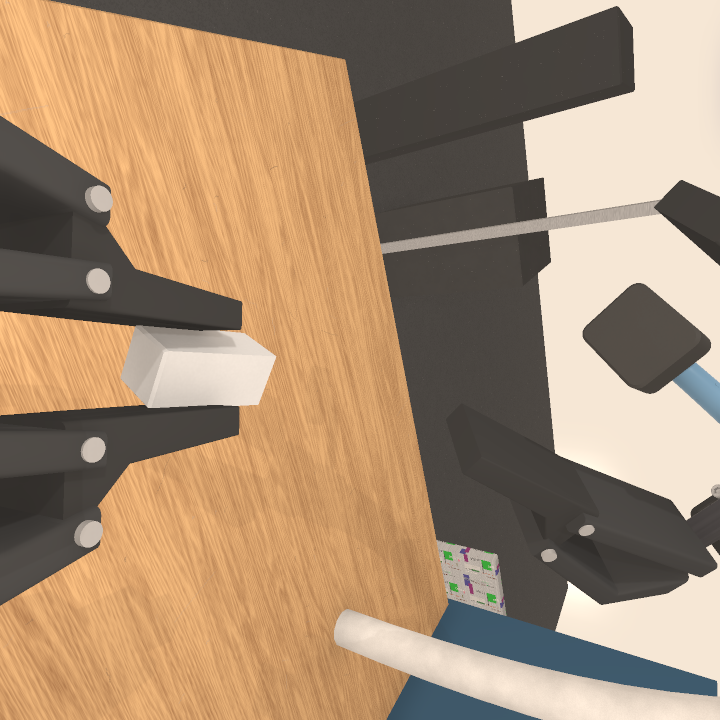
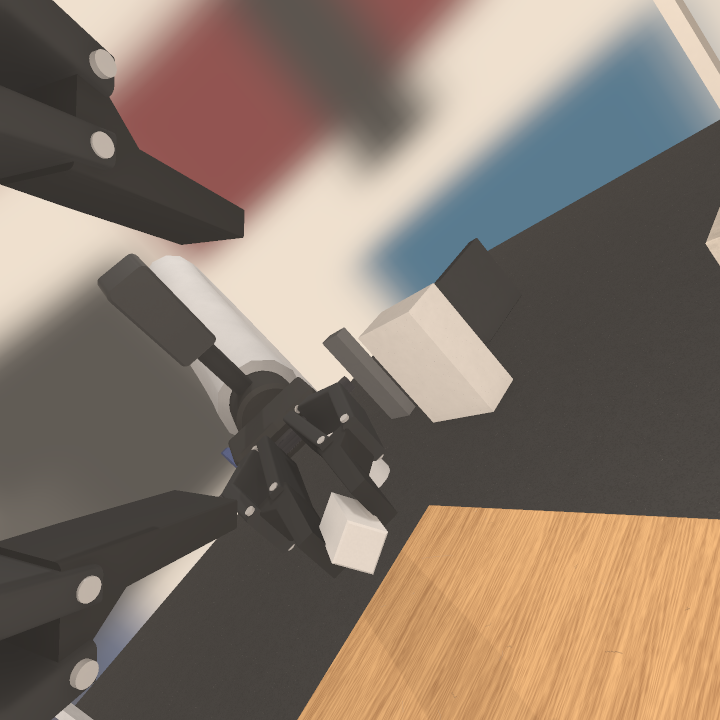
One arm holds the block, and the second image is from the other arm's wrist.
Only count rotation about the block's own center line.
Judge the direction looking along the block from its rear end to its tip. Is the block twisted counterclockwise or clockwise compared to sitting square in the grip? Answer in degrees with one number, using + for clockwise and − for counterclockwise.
26.7
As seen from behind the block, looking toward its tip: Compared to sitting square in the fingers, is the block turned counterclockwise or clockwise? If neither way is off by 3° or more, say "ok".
clockwise
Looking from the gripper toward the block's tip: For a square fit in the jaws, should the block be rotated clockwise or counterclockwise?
counterclockwise
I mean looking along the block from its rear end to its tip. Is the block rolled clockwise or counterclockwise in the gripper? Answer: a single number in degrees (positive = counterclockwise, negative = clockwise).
-26.7
